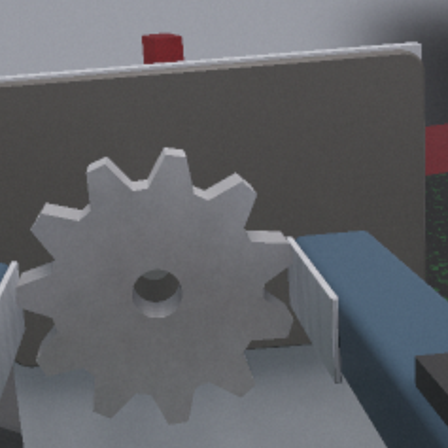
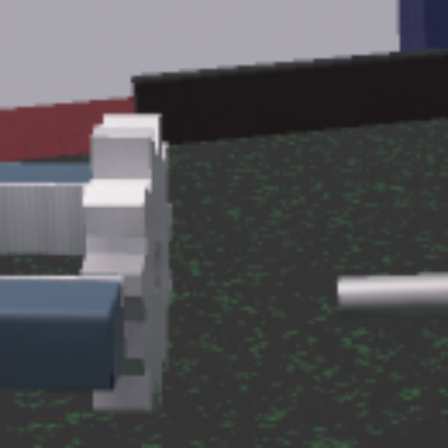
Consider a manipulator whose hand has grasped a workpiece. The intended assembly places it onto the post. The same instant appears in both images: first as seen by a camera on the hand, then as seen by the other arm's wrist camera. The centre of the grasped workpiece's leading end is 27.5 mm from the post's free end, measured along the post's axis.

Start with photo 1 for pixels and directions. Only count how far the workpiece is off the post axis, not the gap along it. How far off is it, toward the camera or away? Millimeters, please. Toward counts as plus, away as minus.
+7 mm

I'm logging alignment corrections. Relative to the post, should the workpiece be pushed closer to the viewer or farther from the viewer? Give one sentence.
It should be pushed farther from the viewer.

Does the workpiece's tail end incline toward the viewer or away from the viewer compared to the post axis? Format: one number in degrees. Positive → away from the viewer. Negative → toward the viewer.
-3.9

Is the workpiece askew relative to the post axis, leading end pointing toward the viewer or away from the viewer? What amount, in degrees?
3.9 degrees away

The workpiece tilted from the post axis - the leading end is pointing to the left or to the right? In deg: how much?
1.3 degrees left

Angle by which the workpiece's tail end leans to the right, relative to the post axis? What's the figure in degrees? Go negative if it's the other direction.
1.3
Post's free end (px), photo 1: [154, 264]
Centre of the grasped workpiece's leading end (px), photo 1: [156, 279]
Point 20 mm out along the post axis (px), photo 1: [154, 299]
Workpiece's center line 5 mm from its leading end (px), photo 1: [156, 287]
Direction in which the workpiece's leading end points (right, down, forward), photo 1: [-0.04, -0.19, 0.98]
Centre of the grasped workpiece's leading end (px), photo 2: [157, 267]
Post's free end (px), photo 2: [339, 299]
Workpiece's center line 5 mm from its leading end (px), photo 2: [125, 266]
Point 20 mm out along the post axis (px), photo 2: [210, 304]
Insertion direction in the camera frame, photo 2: [1.00, -0.03, -0.05]
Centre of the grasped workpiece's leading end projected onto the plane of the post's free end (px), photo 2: [337, 260]
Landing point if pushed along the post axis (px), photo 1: [155, 232]

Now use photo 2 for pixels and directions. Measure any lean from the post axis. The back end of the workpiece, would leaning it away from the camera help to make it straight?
Yes

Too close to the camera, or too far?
Too close.

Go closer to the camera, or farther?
Farther.
